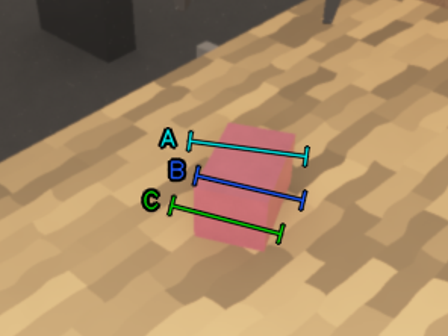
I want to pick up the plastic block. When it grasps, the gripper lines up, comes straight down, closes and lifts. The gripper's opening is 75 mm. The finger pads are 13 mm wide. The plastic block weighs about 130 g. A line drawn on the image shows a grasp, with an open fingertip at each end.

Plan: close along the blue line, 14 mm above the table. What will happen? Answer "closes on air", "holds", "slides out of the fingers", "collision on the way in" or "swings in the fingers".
holds
